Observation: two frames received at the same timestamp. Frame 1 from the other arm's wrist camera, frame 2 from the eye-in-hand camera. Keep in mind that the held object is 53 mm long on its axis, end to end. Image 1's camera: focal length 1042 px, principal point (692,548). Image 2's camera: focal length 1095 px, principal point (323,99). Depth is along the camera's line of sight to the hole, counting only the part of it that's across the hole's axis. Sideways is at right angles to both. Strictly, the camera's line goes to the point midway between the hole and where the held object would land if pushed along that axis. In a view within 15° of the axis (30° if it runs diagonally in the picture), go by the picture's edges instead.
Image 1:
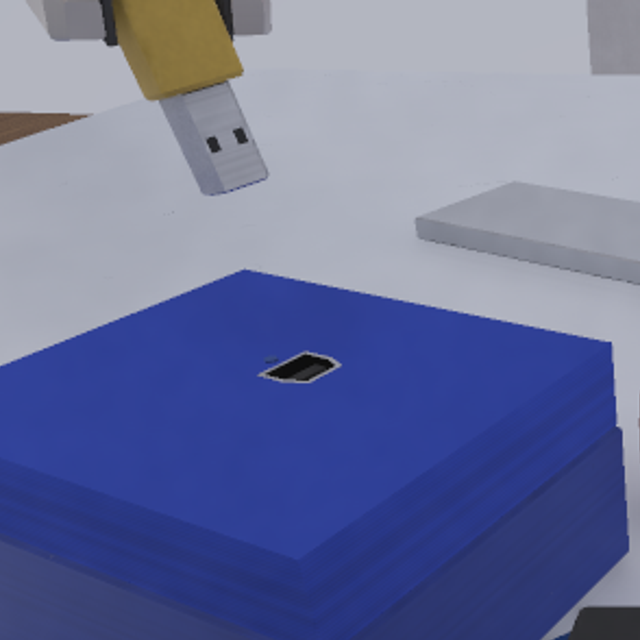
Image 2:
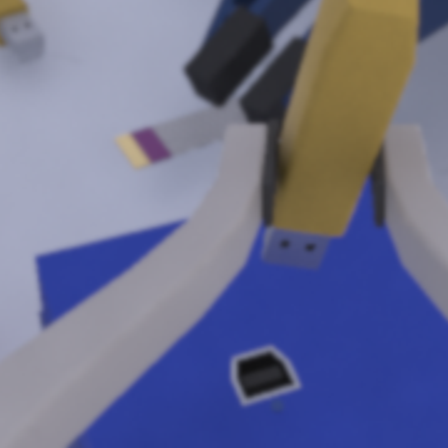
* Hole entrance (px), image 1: (303,368)
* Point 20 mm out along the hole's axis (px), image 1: (270,233)
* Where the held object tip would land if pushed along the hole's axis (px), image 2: (281,363)
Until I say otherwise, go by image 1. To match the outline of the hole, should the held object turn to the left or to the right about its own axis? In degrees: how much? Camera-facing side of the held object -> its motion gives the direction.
Right, 23.2°
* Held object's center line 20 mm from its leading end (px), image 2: (319,163)
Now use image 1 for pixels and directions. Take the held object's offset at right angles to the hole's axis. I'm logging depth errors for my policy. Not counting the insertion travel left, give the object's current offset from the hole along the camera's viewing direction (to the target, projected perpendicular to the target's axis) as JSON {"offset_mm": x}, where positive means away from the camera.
{"offset_mm": -2.8}
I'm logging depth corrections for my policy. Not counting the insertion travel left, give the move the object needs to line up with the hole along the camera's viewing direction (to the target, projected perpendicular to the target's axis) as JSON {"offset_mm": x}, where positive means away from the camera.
{"offset_mm": 2.8}
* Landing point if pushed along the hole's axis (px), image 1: (289,378)
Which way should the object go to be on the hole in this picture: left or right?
right
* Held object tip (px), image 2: (291,245)
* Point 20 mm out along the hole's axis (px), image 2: (267,289)
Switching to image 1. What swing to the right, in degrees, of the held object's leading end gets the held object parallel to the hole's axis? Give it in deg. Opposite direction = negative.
-10.5
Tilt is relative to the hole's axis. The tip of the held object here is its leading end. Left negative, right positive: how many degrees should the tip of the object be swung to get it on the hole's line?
-10.5°
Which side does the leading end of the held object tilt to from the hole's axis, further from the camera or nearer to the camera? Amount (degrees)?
Nearer, 8.2°
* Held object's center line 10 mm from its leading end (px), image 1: (203,105)
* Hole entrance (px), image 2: (262,373)
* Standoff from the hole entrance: 27.4 mm
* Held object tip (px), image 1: (239,185)
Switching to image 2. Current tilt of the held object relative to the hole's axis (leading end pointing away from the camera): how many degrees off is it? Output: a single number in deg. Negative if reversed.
+10.6
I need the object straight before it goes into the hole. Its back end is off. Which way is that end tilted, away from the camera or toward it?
Toward the camera.
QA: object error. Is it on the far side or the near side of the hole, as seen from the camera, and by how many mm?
Far side, 2.1 mm
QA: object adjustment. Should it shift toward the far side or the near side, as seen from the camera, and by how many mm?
Near side, 2.1 mm
